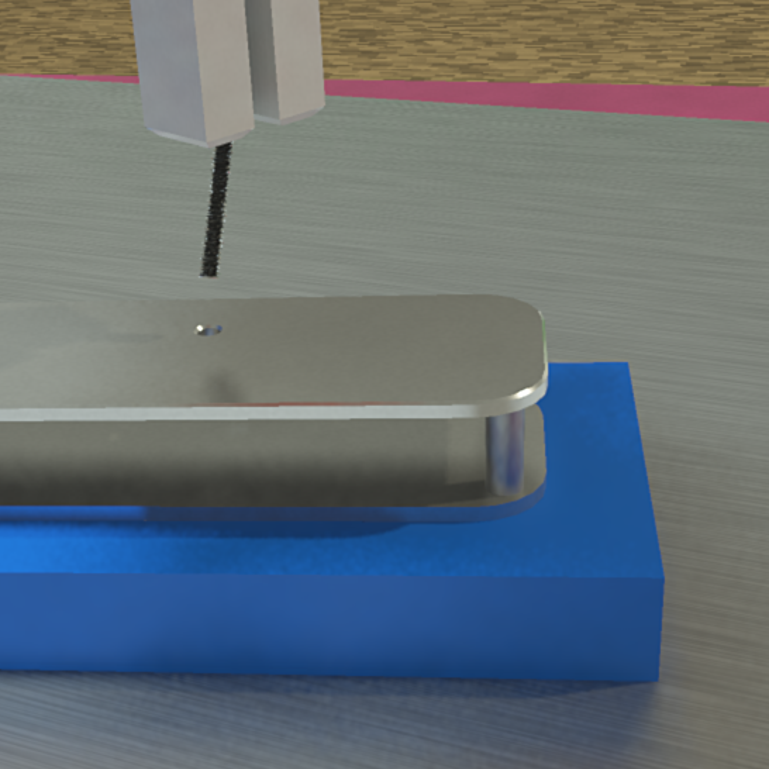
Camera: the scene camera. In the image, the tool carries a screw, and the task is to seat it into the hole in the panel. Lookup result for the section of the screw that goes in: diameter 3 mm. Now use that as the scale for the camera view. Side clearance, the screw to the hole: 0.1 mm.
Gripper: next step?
Swing the screw's rear end 12° to the left and 17° toward the viewer, pivoting on its tip. Move the screw 1 mm to the left and 1 mm away from the viewer. Then push it straight in.

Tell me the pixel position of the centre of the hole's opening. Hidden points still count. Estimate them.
[208, 330]

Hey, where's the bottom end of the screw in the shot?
[208, 277]

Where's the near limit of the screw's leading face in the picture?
[209, 278]

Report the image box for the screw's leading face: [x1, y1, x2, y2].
[198, 276, 219, 279]

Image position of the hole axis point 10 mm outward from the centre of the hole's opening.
[202, 262]

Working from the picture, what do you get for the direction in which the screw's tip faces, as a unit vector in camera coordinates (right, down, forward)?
[-0.12, 0.97, 0.20]

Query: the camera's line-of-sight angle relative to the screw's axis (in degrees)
86°

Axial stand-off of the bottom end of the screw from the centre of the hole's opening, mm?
8 mm

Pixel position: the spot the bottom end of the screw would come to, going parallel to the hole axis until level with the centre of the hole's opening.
[213, 331]
